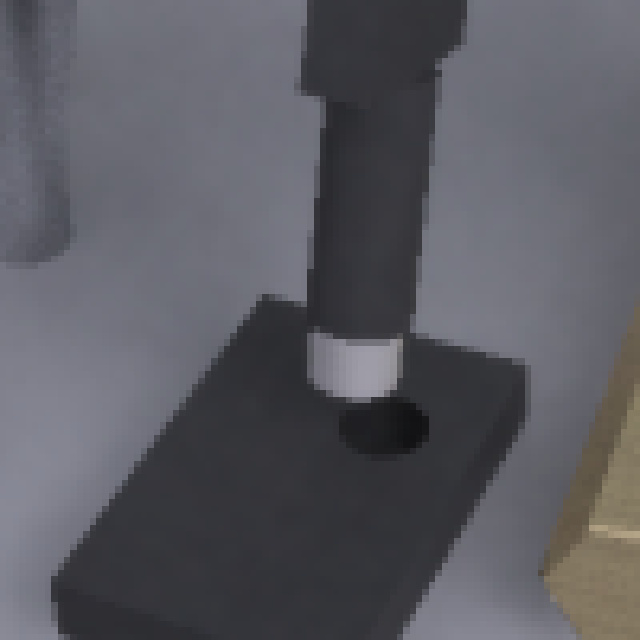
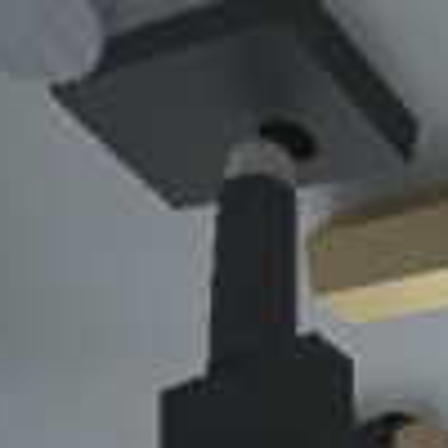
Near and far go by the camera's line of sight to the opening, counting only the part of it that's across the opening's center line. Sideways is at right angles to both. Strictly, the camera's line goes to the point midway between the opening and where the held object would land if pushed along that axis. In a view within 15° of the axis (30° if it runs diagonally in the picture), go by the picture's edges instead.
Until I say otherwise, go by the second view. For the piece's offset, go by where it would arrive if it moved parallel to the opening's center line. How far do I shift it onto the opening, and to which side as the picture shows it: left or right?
3.1 mm to the right
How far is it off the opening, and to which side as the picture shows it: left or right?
3.1 mm to the left
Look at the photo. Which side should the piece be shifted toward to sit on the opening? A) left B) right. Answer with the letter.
B
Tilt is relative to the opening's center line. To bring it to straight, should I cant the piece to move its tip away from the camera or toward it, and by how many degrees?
Tip toward the camera, 13°
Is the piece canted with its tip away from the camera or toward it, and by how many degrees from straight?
Tip away from the camera, 13°
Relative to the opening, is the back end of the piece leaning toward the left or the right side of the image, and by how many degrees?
Toward the right side, 11 degrees
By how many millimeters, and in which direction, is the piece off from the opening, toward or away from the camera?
1.9 mm toward the camera
